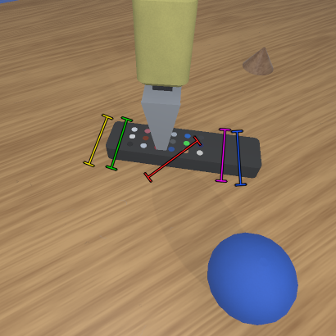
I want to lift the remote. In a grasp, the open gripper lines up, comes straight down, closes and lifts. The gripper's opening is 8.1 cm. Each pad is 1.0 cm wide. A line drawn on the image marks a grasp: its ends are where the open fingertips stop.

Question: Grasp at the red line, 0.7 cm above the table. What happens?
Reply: A finger hits the remote on the way in.
